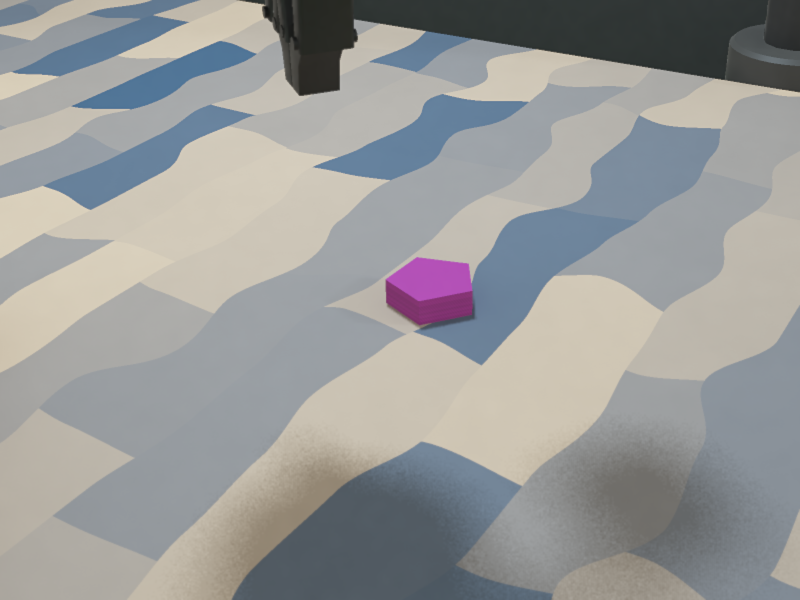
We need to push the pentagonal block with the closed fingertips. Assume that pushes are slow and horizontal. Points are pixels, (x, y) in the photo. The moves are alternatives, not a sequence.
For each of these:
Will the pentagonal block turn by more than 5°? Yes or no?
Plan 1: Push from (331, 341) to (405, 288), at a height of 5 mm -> Yes
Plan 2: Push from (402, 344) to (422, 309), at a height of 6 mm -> No
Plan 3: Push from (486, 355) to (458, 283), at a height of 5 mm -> Yes
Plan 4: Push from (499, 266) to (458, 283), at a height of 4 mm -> No
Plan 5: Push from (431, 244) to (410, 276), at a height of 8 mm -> Yes
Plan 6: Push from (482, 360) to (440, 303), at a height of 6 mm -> No
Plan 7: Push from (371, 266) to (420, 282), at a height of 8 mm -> No
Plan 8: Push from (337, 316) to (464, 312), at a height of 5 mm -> Yes
